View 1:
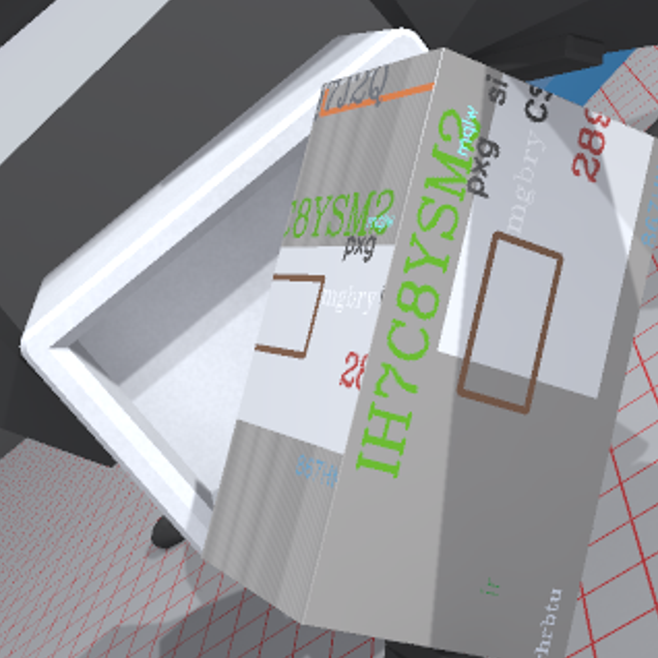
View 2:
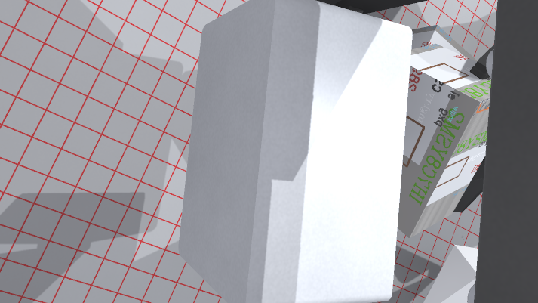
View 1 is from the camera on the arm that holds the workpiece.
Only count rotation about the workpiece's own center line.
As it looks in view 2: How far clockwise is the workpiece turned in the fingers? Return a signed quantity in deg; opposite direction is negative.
-9
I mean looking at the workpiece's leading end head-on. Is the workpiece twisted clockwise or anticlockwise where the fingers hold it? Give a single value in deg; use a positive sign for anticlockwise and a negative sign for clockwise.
9
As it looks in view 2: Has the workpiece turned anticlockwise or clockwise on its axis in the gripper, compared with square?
anticlockwise
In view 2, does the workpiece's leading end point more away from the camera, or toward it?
toward
